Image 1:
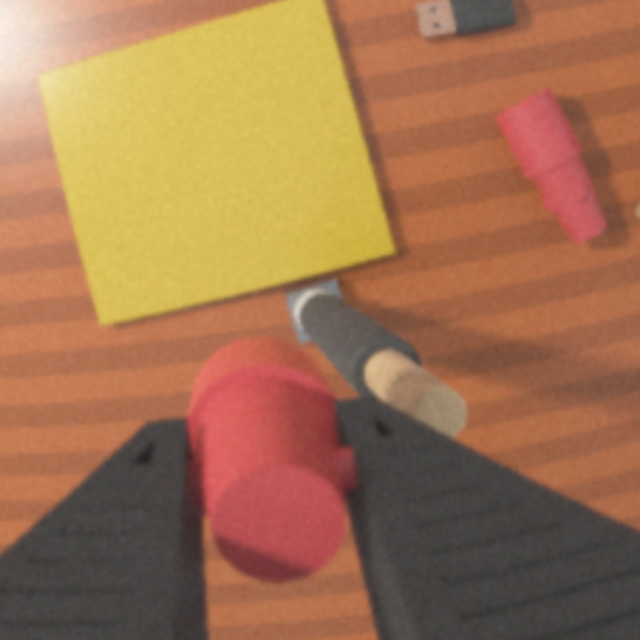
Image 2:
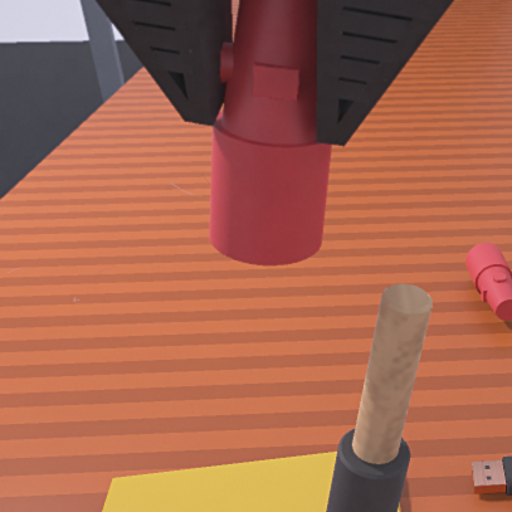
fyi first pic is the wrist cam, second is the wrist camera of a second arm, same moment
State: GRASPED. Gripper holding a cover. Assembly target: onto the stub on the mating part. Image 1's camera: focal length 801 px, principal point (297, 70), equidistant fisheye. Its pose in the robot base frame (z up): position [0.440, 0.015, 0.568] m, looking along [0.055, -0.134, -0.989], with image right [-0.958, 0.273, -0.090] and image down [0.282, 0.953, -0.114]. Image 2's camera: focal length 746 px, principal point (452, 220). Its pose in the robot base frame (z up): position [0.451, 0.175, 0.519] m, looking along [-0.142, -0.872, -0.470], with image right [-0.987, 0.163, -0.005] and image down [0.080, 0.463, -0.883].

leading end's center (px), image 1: (261, 401)
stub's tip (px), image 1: (439, 416)
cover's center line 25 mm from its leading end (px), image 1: (267, 449)
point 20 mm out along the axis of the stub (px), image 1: (480, 450)
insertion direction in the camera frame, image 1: [-0.12, 0.17, 0.98]
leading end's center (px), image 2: (266, 238)
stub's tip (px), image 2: (408, 295)
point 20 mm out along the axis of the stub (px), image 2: (428, 200)
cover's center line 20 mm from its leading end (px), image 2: (273, 141)
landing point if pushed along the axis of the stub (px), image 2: (265, 248)
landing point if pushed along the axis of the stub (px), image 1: (260, 398)
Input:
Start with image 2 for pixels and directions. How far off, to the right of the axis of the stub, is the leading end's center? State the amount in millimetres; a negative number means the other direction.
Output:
-28
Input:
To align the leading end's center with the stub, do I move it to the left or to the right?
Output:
right
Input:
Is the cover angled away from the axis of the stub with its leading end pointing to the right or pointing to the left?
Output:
right
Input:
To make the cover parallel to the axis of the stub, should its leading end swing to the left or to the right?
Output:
left
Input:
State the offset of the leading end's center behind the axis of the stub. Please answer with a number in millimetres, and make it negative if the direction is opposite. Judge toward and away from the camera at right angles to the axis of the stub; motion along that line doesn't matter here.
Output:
9
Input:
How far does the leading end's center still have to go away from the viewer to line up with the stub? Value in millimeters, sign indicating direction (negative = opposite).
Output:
-9
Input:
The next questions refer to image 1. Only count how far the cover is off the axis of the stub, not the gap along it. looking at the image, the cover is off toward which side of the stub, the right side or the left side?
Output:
the left side
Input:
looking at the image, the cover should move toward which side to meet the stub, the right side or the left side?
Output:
the right side
